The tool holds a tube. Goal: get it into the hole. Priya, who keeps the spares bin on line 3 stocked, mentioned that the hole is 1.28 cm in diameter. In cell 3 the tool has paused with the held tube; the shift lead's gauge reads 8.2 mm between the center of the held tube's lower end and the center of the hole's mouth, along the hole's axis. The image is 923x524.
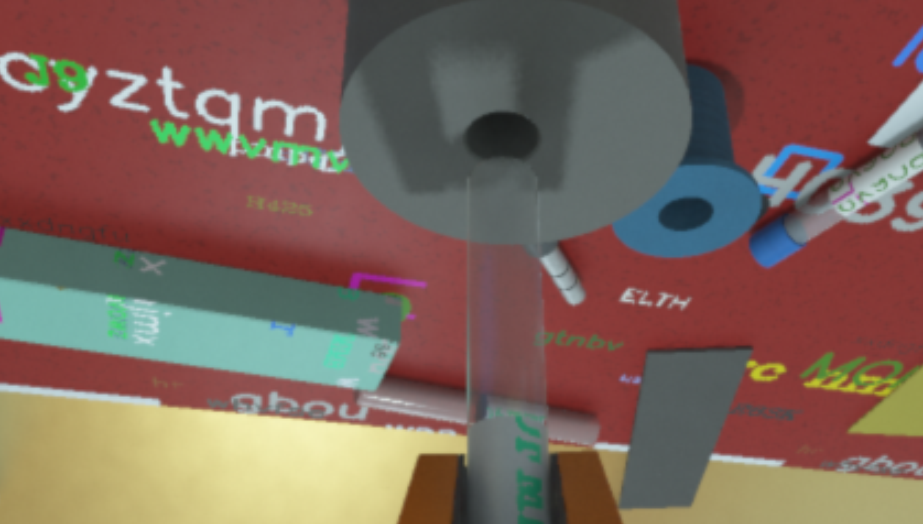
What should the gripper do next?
It's lined up and straight, so push it straight in.
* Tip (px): (502, 178)
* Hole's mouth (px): (502, 139)
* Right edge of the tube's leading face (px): (533, 177)
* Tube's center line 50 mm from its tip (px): (507, 448)
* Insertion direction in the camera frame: [-0.02, -0.90, 0.43]
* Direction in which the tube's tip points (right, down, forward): [-0.02, -0.90, 0.43]
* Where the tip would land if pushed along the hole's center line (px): (501, 140)
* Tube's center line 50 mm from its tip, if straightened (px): (507, 448)
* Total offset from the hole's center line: 0 mm
